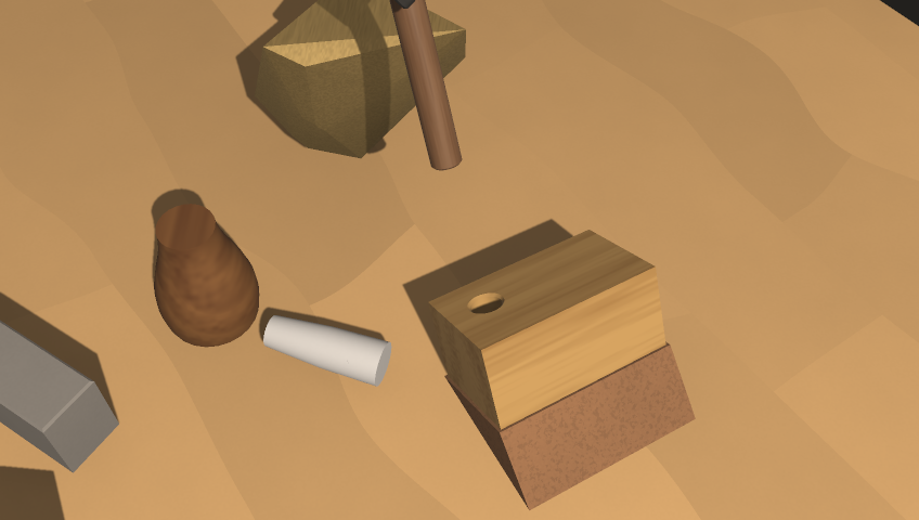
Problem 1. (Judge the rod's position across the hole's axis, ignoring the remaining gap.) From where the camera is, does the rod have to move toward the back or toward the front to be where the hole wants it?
front
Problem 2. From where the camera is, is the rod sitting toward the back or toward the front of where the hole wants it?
back
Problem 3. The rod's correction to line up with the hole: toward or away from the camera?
Toward
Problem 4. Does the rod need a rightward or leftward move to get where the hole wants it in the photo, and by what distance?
Rightward, 1.3 mm
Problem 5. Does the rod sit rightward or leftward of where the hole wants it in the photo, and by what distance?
Leftward, 1.3 mm
